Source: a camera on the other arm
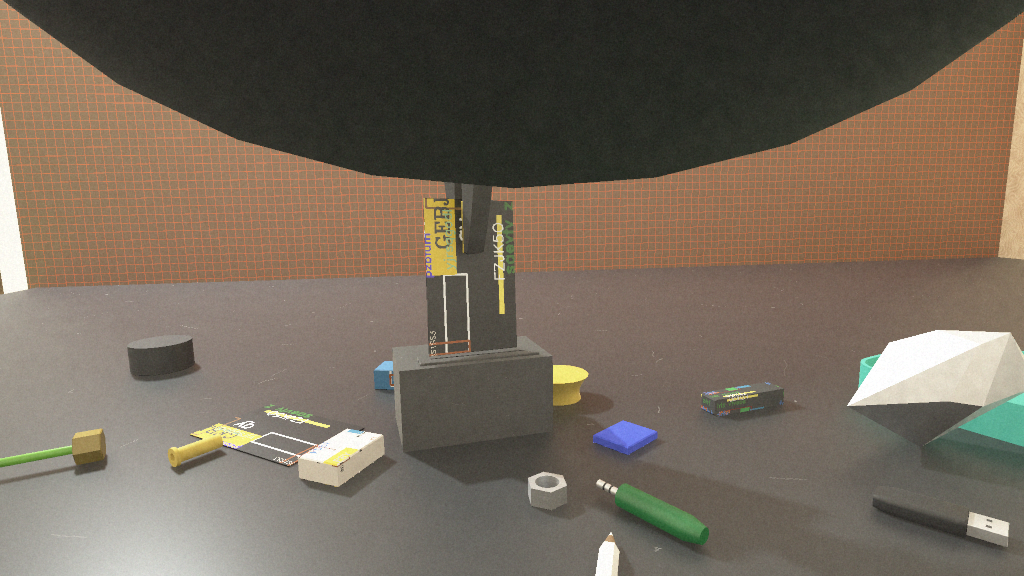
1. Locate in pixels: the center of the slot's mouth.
(478, 354)
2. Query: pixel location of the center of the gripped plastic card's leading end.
(474, 351)
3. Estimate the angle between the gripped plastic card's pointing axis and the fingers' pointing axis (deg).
13°
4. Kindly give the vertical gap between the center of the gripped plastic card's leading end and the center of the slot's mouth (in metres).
0.0022 m
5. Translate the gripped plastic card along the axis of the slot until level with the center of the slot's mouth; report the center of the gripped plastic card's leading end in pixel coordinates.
(474, 355)
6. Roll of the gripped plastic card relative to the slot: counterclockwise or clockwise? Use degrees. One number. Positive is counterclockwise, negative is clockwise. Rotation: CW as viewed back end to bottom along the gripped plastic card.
11
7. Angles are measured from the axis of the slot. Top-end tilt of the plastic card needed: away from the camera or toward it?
The top end needs tilting 7° toward the camera.
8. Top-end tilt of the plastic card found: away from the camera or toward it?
The top end is tilted 7° away from the camera.
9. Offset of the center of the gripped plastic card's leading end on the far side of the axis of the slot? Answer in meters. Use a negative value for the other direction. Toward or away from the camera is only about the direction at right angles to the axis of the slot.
-0.0015
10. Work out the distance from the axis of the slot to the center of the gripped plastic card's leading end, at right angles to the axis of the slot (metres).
0.0027 m
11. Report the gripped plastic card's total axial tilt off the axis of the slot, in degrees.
7°
